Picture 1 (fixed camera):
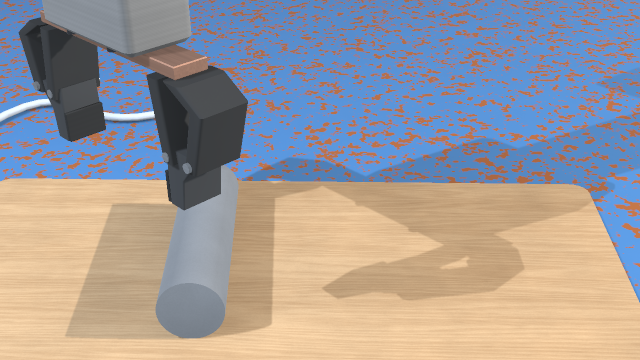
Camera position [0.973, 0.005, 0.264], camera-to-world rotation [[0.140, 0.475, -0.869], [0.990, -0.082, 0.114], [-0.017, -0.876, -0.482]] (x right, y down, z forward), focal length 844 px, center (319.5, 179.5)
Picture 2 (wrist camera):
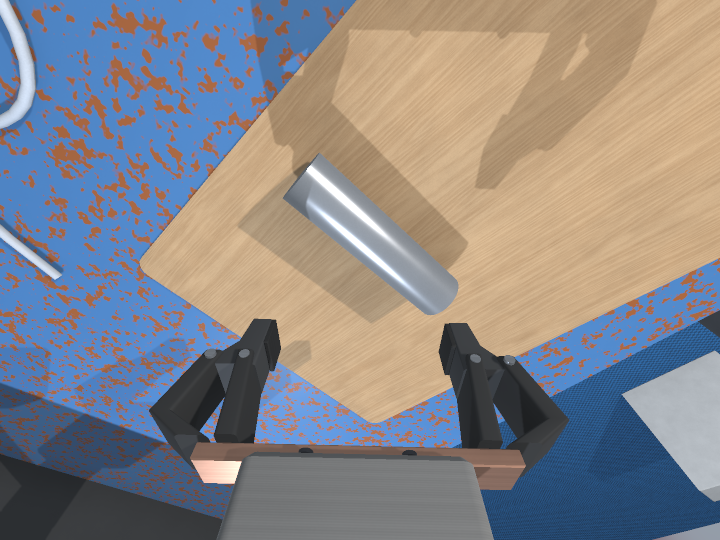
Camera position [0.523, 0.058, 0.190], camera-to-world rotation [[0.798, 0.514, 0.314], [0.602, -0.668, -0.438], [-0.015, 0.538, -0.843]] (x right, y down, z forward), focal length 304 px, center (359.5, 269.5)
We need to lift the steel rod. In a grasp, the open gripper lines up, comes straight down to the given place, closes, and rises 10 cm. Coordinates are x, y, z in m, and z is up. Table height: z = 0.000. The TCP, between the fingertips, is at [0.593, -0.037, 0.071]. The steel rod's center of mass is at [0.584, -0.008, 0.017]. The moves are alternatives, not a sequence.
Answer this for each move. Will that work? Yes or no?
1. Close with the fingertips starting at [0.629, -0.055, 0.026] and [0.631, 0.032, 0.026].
No
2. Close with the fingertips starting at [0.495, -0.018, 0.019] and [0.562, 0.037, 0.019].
No
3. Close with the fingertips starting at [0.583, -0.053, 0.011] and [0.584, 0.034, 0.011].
Yes
